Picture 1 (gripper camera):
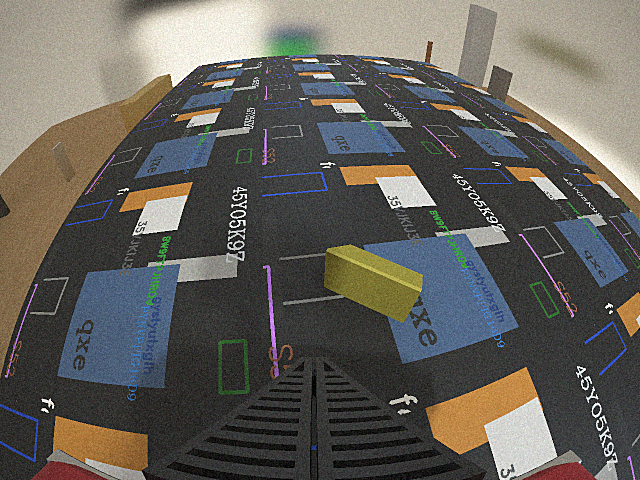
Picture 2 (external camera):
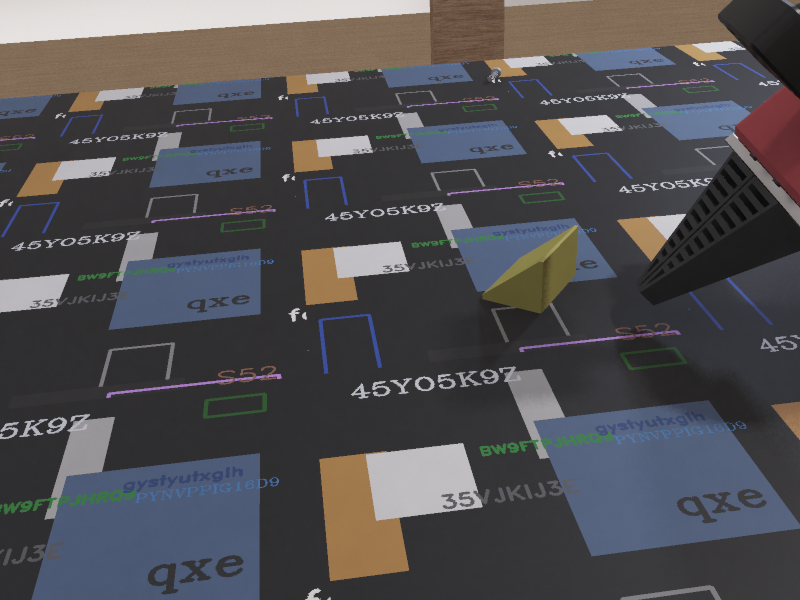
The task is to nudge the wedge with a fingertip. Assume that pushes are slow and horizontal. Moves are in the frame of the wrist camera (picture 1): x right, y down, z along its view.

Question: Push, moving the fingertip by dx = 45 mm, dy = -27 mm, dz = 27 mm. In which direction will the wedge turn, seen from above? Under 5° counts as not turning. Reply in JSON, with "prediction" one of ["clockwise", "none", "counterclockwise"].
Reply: {"prediction": "counterclockwise"}

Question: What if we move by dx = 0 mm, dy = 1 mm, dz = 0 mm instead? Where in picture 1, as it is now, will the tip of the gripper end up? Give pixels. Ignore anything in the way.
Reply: (314, 369)
